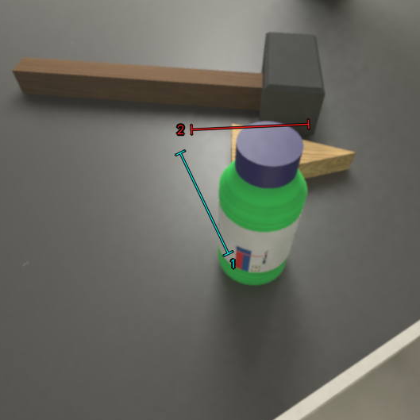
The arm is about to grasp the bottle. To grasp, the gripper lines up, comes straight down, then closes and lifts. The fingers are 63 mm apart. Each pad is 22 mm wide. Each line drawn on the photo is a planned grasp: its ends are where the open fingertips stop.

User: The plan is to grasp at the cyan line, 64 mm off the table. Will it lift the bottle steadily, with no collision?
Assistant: No
